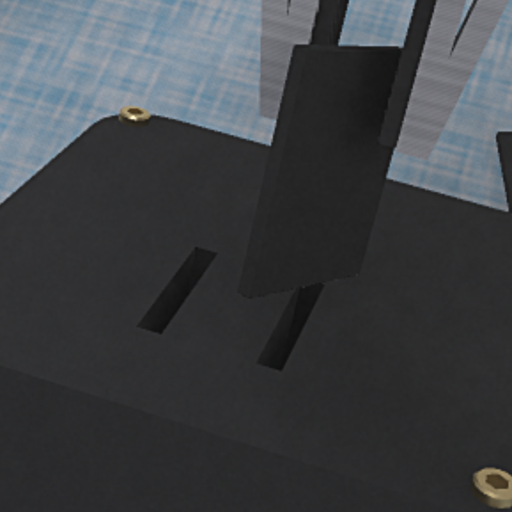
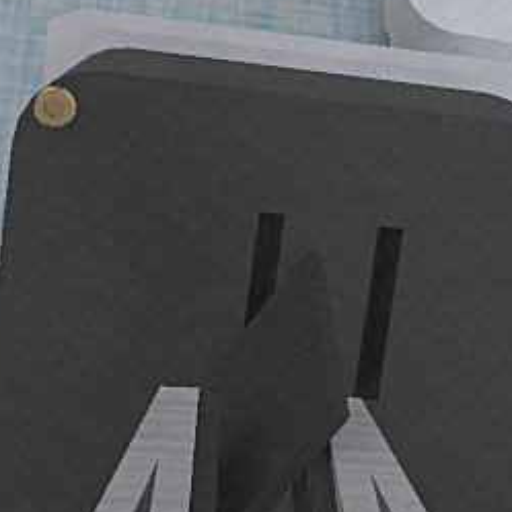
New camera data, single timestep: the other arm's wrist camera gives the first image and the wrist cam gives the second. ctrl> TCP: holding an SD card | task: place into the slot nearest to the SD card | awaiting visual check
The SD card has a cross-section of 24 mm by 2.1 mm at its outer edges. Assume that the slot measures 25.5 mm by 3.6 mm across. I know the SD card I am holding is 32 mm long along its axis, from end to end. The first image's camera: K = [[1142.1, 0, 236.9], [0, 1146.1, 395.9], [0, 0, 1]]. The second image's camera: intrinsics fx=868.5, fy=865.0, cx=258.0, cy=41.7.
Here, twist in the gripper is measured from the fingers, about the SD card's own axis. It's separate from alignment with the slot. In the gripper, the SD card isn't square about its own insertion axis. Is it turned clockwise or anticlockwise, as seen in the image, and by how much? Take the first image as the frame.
clockwise, 31°

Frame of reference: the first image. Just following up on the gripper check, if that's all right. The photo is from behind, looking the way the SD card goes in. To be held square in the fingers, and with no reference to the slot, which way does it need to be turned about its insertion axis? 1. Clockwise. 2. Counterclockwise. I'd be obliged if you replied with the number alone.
2

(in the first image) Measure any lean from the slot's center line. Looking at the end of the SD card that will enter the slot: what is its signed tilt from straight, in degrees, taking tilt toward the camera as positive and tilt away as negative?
9°

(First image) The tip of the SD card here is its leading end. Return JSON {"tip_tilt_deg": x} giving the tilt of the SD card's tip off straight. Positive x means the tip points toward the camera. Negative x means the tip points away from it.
{"tip_tilt_deg": 9}

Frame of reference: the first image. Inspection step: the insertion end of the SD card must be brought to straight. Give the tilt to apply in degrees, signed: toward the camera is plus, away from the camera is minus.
-9°

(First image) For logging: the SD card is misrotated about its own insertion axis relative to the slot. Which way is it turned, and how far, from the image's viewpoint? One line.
clockwise 28 degrees

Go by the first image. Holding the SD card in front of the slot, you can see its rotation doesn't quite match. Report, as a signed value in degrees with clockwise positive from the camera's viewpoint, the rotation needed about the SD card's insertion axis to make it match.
-28 degrees

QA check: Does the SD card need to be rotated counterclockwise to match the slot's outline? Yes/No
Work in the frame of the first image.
Yes
